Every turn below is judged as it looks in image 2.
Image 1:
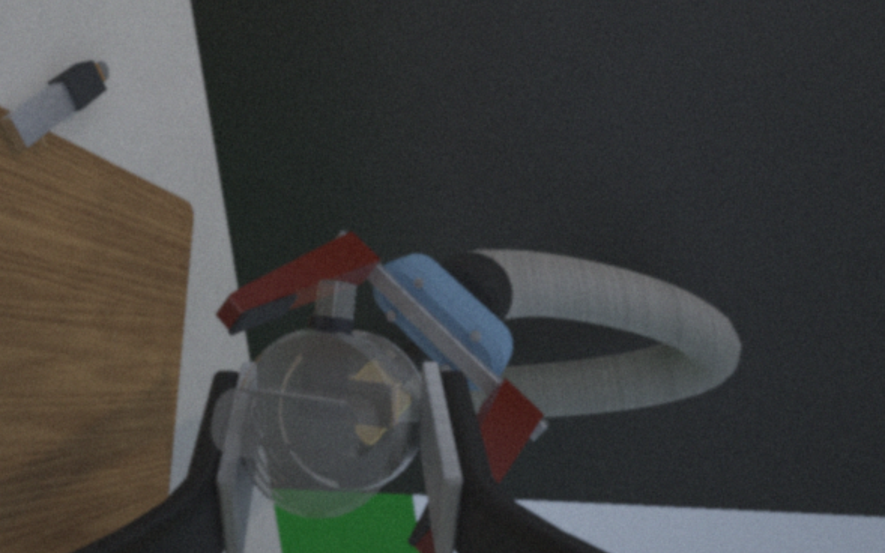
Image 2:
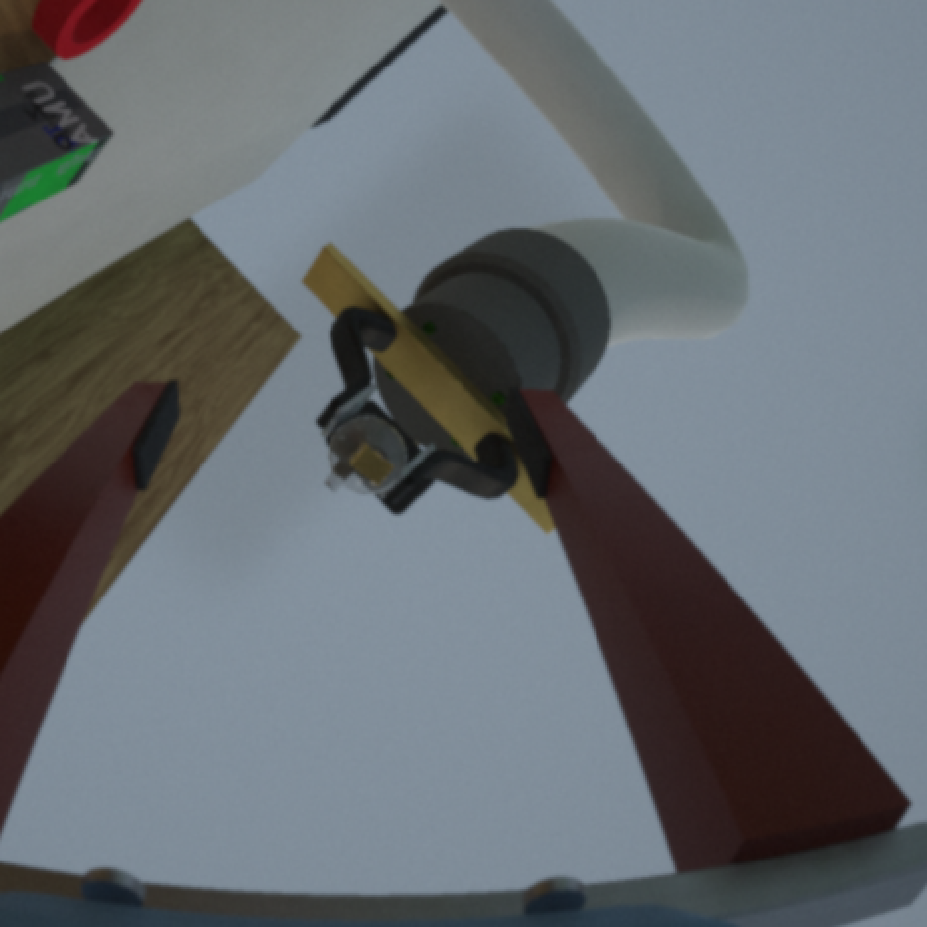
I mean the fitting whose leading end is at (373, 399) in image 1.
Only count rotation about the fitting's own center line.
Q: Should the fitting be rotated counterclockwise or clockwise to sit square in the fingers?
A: clockwise
